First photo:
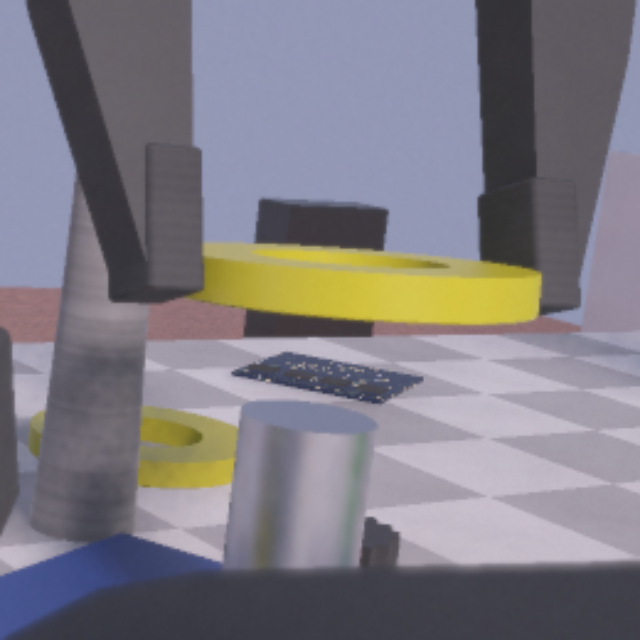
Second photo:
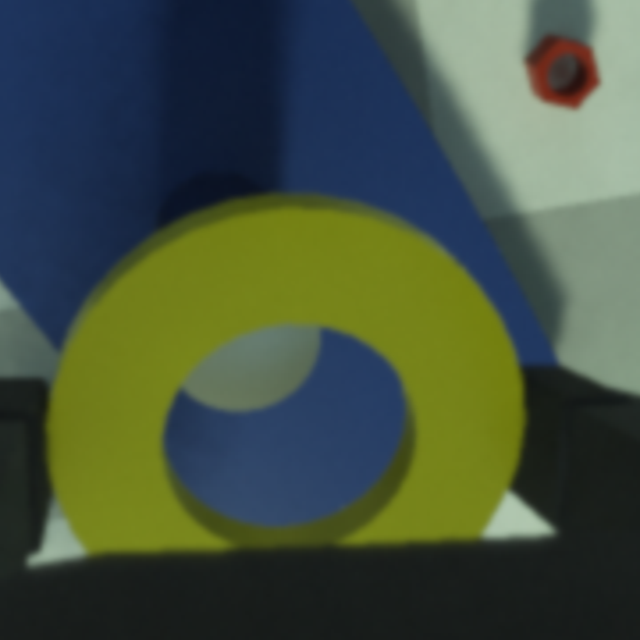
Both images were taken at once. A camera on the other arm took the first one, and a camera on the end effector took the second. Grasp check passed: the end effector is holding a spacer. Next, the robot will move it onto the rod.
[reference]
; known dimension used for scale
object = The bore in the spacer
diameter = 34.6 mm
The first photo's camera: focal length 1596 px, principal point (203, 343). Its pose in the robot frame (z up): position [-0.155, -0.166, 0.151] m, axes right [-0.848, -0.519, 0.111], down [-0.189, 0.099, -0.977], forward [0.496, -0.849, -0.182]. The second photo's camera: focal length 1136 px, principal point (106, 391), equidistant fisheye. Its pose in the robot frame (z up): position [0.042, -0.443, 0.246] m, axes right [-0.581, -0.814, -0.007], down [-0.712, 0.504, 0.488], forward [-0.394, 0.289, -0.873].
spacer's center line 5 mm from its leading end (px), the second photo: (288, 436)
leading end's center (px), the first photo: (347, 301)
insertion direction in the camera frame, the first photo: [-0.11, 0.98, 0.18]
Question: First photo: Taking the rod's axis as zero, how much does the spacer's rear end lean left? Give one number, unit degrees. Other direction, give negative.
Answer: +3
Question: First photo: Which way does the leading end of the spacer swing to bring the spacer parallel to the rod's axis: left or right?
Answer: left
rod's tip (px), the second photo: (242, 343)
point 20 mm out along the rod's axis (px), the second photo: (256, 407)
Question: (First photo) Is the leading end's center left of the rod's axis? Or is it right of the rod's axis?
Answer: right
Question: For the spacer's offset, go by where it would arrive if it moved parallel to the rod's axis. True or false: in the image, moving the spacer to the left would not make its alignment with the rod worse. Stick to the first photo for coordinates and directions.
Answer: True
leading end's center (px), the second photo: (284, 420)
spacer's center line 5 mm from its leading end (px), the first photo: (349, 272)
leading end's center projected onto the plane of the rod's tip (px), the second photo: (266, 351)
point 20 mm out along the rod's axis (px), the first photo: (323, 304)
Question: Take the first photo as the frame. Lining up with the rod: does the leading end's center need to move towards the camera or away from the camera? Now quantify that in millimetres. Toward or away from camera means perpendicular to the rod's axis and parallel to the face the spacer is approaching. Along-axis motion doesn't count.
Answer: 0.7 mm towards
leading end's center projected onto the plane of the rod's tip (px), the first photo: (332, 418)
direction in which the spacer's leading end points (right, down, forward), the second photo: [0.02, -0.42, 0.91]
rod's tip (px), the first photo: (309, 416)
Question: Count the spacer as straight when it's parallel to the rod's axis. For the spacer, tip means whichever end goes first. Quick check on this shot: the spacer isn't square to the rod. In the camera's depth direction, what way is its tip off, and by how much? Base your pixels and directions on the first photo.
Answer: Toward the camera, 3°
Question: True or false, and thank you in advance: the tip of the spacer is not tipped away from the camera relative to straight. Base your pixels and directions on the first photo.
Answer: True
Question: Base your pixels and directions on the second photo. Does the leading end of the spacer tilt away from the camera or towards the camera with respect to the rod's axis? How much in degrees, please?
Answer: 4 deg away
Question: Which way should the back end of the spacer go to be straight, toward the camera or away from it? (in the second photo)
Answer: Away from the camera, by 4°.
